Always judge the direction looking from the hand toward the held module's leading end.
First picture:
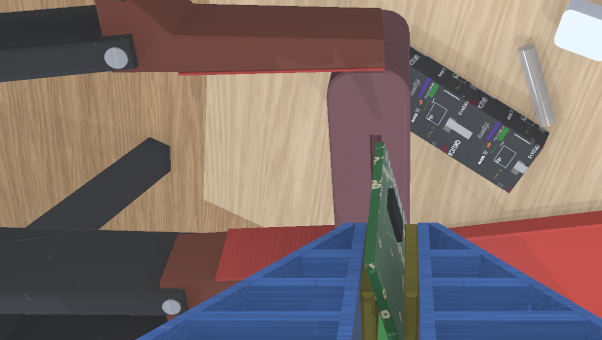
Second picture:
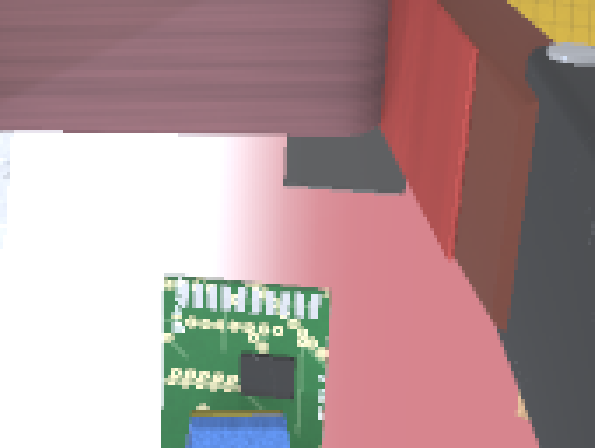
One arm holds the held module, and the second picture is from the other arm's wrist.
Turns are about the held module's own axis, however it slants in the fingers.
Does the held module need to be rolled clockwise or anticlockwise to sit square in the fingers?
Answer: Clockwise
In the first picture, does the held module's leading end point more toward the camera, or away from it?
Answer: Away
